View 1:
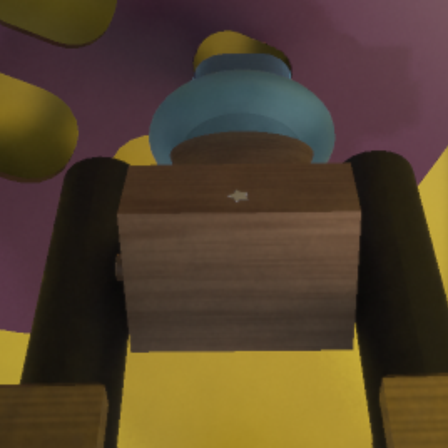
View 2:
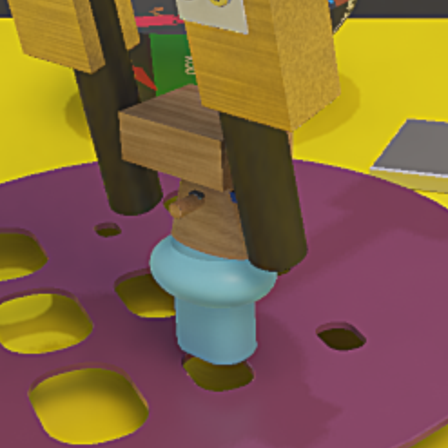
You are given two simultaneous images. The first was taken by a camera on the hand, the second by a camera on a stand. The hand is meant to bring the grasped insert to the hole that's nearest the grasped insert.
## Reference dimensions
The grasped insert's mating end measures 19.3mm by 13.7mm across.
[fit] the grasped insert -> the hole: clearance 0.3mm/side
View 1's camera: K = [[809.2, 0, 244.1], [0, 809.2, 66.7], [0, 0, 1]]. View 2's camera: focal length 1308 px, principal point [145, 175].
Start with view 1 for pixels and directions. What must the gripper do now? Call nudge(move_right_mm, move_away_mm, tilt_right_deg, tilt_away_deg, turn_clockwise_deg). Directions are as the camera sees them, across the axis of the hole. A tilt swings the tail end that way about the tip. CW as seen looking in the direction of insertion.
nudge(0.0, 0.0, 1, 1, 25)
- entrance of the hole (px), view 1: [242, 70]
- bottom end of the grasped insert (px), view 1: [242, 83]
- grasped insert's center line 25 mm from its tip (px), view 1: [241, 149]
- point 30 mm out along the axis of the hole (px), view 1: [243, 148]
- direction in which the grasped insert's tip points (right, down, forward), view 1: [0.00, -0.43, 0.90]
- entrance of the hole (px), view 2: [217, 367]
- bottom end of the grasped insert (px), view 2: [216, 346]
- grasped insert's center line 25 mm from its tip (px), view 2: [211, 251]
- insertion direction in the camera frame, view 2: [0.07, 0.91, 0.40]
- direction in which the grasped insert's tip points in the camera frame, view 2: [0.07, 0.92, 0.38]
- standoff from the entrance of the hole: 5.9 mm
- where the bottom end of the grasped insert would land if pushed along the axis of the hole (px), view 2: [217, 367]
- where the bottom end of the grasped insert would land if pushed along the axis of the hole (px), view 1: [242, 70]
